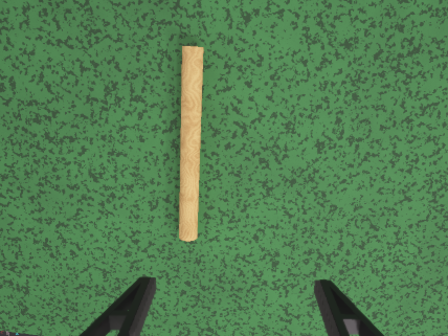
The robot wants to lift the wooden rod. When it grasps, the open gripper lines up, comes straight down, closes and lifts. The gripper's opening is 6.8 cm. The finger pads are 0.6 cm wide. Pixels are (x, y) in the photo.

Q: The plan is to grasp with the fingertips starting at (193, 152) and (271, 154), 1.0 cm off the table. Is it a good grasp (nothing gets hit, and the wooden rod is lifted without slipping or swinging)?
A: No.
